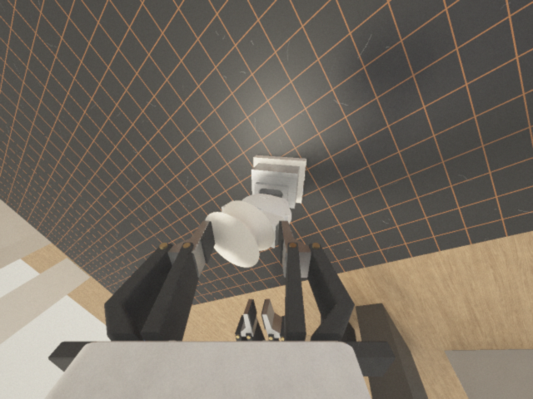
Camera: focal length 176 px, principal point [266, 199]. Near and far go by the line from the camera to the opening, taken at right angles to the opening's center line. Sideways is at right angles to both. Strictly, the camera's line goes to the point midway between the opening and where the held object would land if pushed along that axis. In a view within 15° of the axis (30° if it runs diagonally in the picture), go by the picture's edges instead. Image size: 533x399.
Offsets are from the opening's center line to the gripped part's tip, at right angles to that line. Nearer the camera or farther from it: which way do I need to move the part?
Farther from it.
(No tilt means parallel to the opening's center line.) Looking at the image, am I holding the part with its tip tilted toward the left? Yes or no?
No
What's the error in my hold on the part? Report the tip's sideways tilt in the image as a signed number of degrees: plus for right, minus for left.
16°
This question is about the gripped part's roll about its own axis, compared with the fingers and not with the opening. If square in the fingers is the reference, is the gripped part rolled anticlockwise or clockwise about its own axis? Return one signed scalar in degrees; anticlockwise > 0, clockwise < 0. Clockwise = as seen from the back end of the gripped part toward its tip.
-1
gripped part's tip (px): [277, 201]
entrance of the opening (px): [270, 194]
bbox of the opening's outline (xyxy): [259, 188, 282, 199]
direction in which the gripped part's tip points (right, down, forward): [0.52, -0.38, 0.76]
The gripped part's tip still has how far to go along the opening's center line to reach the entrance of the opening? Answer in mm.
Hard to tell at this size: roughly 3 to 26 mm. A closer look would settle it.
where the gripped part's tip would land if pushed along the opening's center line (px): [279, 195]
